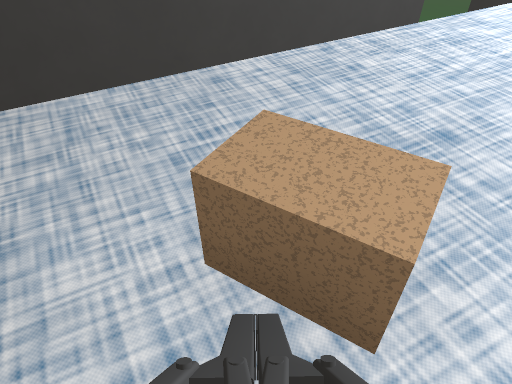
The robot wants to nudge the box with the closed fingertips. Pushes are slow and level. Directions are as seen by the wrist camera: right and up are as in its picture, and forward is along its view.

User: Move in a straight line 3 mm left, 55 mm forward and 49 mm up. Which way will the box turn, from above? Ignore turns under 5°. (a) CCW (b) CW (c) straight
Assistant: b

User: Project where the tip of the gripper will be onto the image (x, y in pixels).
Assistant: [249, 212]

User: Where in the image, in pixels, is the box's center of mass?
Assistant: [314, 220]

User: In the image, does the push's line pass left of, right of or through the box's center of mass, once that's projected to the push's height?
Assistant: Left of it
